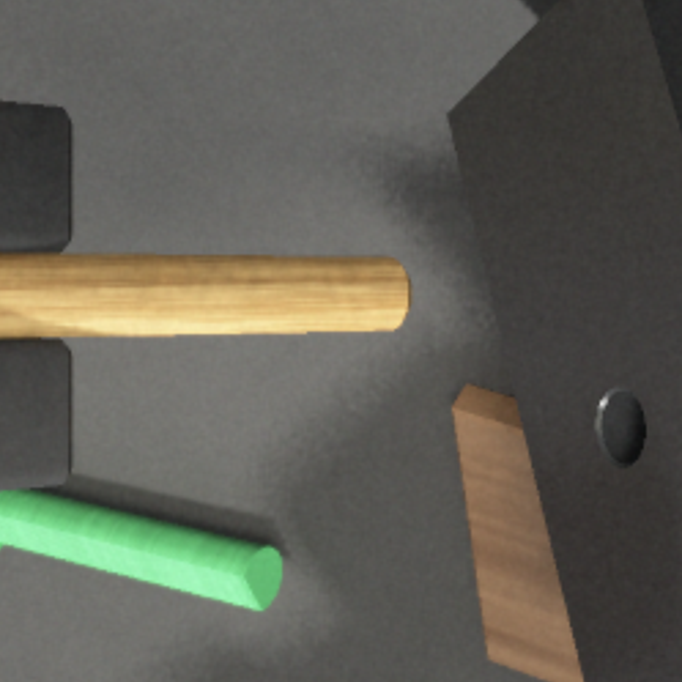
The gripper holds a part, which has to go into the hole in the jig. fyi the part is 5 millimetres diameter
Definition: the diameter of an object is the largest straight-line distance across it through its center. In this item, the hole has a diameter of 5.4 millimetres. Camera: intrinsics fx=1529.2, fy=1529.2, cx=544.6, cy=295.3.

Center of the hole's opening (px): (620, 427)
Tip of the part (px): (399, 293)
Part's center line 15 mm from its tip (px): (191, 294)
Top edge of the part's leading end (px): (398, 268)
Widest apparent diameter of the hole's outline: 73 px
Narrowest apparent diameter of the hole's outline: 45 px
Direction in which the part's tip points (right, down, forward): [0.81, 0.00, 0.58]
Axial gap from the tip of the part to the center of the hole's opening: 17.8 mm
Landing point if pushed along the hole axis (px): (605, 293)
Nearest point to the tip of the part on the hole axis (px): (413, 441)
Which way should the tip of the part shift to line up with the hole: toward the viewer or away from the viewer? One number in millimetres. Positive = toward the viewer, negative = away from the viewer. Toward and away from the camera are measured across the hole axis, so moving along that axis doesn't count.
+1.2
